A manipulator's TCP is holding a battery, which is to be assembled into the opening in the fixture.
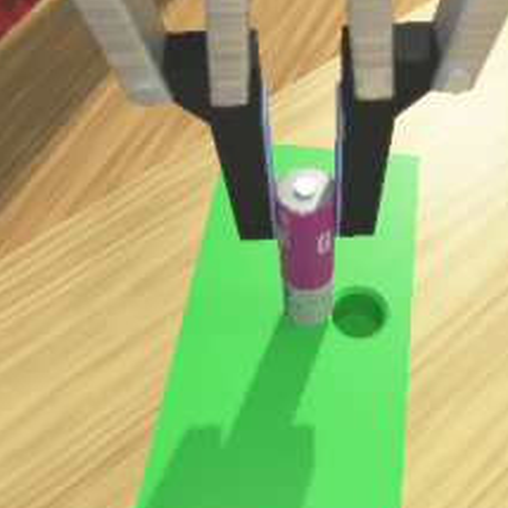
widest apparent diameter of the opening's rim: 52 px
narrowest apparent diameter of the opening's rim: 45 px
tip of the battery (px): (307, 304)
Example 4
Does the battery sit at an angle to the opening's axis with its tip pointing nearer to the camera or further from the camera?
nearer
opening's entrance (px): (357, 312)
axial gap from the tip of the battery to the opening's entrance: 0.003 m
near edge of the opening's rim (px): (357, 335)
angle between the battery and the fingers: 1°
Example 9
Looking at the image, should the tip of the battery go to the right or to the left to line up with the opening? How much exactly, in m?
0.014 m right
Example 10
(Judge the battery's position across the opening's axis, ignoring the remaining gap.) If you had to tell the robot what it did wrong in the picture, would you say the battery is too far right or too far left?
I'd say it's too far left.
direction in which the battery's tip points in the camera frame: [0.02, 0.56, 0.83]
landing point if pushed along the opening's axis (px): (307, 310)
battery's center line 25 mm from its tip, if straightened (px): (307, 256)
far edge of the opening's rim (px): (358, 290)
